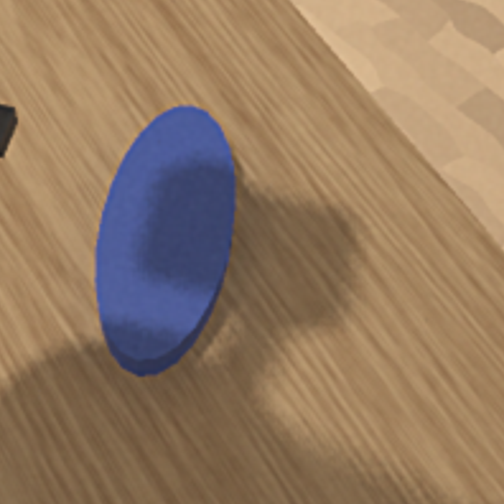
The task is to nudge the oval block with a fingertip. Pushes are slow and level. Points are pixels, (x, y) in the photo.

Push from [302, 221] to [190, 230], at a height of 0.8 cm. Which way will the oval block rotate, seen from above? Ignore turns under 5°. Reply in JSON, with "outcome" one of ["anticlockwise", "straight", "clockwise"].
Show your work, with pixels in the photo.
In the photo, it goes mostly left.
The center of mass is at [166, 234].
The push's line passes through the center of mass.
Pushing left, through the center of mass, slides it with almost no turn.
Answer: {"outcome": "straight"}
